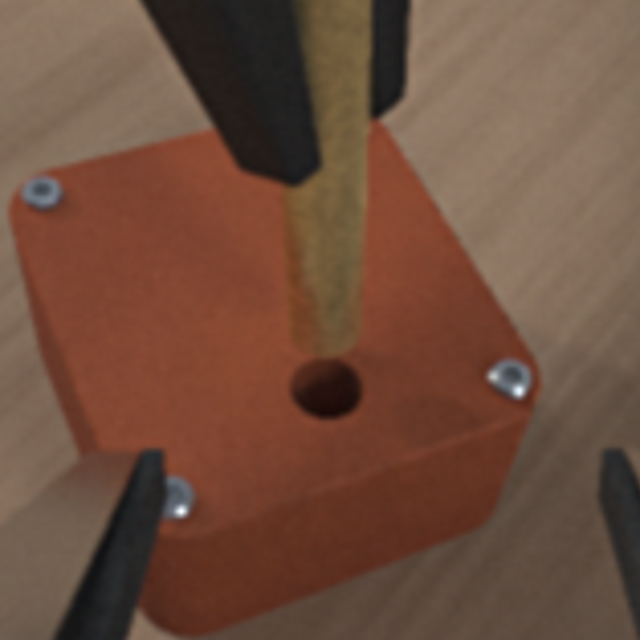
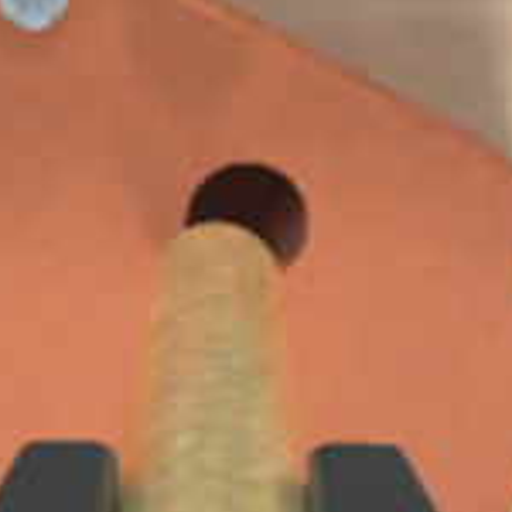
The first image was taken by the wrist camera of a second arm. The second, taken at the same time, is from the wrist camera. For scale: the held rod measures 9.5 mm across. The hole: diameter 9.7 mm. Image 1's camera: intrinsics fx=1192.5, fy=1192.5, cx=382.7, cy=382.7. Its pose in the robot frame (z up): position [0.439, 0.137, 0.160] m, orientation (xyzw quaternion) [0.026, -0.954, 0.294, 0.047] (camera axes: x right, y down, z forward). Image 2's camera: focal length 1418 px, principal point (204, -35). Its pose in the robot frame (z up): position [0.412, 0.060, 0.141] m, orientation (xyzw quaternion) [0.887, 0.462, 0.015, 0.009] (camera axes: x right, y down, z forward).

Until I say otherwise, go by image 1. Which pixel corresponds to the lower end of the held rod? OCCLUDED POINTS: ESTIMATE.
(325, 328)

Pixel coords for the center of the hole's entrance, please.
(326, 388)

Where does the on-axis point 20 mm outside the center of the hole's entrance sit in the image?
(338, 292)

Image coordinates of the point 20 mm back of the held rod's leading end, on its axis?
(323, 209)

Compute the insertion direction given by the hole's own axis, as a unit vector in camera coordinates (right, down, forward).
[-0.11, 0.56, 0.82]

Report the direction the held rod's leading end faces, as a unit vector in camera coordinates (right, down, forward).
[-0.03, 0.63, 0.77]

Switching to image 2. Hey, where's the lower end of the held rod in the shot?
(215, 287)

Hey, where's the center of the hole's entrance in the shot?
(247, 223)

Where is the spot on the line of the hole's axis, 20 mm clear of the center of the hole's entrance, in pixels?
(262, 289)

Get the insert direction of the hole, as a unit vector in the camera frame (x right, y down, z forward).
[-0.02, -0.03, 1.00]

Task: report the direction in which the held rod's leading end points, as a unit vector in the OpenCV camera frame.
[0.01, -0.14, 0.99]

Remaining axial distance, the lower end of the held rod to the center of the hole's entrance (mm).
8 mm

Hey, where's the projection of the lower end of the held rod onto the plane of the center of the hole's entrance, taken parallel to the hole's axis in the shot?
(212, 261)

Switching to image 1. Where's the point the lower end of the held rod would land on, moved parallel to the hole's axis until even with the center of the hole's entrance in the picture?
(321, 363)

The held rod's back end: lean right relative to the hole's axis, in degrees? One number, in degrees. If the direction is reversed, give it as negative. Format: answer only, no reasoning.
-5

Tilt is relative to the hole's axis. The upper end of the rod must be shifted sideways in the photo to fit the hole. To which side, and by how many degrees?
Right, 5°

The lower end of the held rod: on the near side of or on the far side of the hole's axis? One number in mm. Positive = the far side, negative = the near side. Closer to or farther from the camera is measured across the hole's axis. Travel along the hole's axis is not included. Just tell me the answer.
4

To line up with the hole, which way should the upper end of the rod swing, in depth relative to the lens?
Toward the lens

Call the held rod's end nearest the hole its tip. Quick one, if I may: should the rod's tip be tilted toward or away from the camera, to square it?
Away

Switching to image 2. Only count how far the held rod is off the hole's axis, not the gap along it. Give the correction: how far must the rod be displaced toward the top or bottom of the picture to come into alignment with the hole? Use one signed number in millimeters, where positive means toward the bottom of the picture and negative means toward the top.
-3 mm

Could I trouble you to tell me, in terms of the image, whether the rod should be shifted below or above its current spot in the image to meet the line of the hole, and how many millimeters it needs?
Above, 3 mm

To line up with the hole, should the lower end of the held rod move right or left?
right

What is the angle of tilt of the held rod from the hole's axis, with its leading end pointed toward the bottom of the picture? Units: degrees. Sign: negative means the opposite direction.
-7

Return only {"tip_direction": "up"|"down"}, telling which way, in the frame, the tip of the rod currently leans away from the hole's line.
{"tip_direction": "up"}
